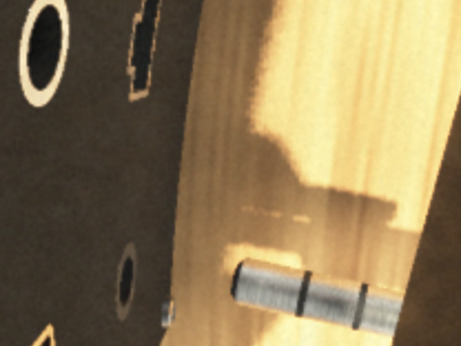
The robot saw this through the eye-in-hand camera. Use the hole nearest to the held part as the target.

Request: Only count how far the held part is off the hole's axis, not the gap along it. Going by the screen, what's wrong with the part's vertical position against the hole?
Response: It's high
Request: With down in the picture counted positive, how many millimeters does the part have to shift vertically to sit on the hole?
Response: 2.1 mm
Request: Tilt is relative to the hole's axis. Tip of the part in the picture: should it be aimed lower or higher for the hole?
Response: lower
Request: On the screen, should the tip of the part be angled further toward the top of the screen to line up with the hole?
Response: No
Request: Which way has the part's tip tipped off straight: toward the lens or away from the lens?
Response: Away from the lens, by 6°.
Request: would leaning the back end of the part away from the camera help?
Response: yes
